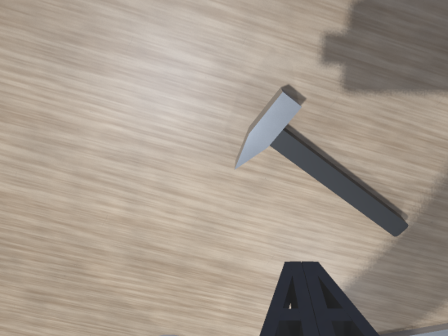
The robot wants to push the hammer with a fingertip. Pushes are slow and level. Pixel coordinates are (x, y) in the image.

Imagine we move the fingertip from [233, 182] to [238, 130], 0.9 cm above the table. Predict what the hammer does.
It slides, and turns clockwise by about 30° (seen from above).

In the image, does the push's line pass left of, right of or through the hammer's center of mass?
Left of it

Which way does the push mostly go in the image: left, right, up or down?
up
